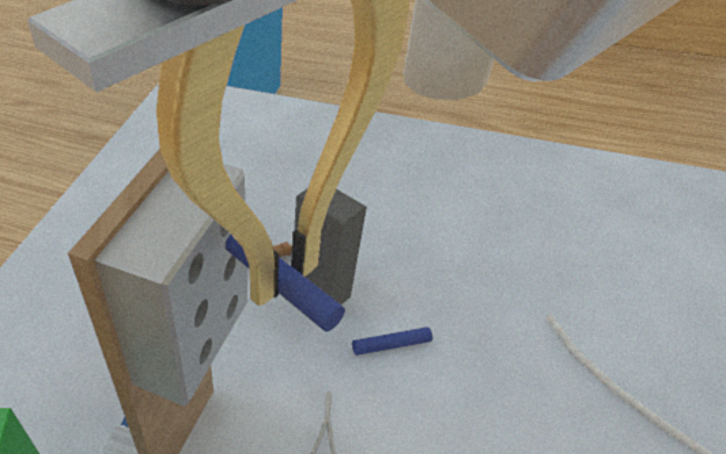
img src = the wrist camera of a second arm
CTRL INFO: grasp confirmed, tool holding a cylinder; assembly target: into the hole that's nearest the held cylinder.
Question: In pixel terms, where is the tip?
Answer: (235, 240)

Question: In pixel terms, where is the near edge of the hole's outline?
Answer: (222, 220)

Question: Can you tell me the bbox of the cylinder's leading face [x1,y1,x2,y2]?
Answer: [224, 228, 245, 251]

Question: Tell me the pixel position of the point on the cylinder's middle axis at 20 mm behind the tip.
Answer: (274, 271)

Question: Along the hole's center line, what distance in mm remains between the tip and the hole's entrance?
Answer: 5.1 mm

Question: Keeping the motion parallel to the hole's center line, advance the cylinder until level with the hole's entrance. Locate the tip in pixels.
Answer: (222, 236)

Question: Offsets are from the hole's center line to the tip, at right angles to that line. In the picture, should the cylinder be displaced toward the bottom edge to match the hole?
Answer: No

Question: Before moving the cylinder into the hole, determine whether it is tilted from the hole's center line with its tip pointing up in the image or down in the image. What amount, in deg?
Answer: Up, 17°

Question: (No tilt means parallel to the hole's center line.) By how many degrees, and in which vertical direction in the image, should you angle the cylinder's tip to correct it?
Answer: 17° down

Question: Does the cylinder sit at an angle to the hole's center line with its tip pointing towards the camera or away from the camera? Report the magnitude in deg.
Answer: Away, 17°

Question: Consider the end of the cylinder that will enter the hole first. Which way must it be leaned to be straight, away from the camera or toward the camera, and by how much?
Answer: Toward the camera, 17°

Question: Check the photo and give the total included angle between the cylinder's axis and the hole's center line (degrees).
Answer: 24°
